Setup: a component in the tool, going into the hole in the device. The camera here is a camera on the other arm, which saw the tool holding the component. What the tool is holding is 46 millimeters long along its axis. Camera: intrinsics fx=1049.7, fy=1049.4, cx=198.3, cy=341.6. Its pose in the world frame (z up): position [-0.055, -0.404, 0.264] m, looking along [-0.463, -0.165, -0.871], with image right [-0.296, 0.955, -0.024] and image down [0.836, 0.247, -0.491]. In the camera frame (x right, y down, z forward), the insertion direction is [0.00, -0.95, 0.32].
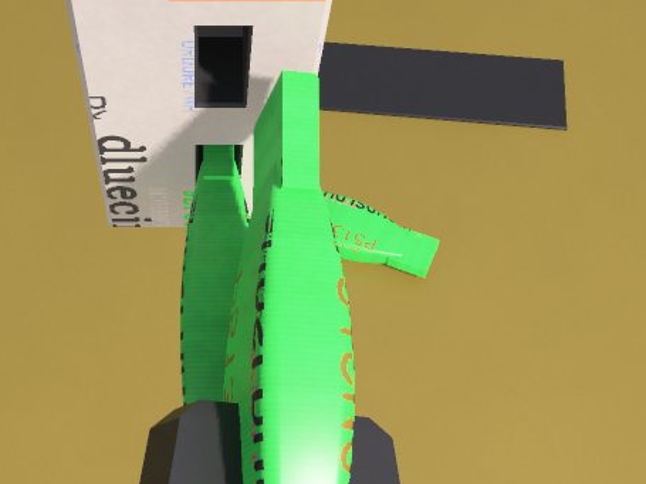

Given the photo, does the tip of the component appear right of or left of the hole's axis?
right

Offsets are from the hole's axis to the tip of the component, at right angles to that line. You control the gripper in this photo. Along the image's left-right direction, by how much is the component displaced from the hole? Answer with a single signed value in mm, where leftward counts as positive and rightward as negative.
-5.4 mm

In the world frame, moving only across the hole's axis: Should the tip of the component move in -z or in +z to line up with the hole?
+z

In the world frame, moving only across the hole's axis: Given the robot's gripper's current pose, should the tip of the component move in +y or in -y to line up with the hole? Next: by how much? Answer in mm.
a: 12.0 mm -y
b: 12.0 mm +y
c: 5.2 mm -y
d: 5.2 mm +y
c

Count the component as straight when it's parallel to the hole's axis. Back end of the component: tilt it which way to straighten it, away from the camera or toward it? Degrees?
Toward the camera, 4°

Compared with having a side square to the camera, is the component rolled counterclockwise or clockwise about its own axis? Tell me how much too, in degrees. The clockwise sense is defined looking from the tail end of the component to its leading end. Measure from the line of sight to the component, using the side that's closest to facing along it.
14 deg clockwise

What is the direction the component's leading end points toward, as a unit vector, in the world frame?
[-0.93, -0.26, 0.26]

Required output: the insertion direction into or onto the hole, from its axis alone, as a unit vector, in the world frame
[-0.94, -0.29, 0.19]

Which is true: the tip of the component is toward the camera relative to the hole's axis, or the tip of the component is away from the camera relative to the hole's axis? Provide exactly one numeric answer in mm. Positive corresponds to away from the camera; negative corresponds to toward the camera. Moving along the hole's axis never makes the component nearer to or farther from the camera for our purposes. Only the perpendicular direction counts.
+1.2

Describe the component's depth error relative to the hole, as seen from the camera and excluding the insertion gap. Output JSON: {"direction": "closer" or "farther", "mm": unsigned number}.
{"direction": "farther", "mm": 1.2}

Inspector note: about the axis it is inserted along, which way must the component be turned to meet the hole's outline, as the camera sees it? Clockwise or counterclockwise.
counterclockwise
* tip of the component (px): (284, 100)
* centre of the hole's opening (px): (222, 69)
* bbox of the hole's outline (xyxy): [197, 27, 249, 105]
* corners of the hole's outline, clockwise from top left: (197, 27), (249, 27), (243, 105), (197, 105)
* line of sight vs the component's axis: 63 deg
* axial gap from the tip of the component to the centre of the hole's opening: 2.6 mm
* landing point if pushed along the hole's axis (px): (283, 74)
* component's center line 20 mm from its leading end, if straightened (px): (290, 313)
